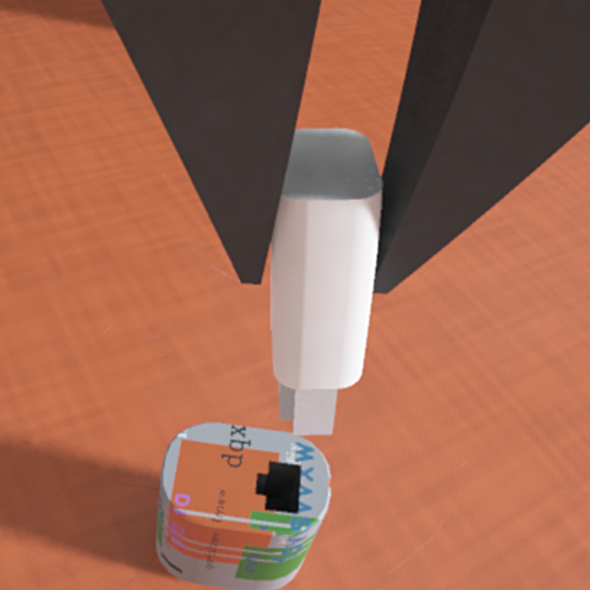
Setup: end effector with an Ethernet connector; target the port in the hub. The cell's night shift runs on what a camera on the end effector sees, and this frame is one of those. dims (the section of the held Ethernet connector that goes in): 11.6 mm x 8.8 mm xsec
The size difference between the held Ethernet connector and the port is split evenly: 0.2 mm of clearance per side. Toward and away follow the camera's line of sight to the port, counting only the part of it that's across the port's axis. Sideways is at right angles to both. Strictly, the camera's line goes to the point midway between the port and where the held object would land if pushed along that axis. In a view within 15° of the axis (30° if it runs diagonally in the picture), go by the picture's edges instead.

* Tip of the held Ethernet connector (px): (310, 409)
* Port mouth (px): (283, 487)
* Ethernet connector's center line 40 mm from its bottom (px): (322, 218)
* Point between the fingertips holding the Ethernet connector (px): (312, 270)
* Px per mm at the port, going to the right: 4.9
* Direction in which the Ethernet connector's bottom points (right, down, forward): [0.09, 0.77, 0.64]
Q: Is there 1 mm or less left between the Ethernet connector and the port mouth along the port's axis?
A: No
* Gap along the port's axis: 27.7 mm
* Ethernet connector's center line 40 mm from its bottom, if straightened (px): (364, 229)
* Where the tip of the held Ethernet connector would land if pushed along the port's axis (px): (283, 489)
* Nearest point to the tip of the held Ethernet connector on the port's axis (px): (310, 406)
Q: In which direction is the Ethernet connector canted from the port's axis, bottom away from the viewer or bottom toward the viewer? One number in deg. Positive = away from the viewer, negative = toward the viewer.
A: 0
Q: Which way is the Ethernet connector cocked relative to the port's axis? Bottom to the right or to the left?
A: Right
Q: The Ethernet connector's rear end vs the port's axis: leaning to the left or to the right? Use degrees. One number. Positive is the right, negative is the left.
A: -8
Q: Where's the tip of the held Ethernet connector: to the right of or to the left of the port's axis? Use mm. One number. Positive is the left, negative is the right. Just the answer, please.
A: -0.2
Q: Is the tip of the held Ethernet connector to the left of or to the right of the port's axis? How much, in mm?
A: Right, 0.2 mm
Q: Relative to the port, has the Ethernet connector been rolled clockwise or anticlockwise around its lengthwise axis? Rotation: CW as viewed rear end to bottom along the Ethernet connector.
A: Anticlockwise
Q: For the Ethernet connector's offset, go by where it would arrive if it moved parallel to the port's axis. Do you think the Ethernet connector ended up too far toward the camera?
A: Yes
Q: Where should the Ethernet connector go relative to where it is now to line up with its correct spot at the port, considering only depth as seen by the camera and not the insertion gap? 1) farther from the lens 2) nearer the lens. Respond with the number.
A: 1
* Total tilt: 8°
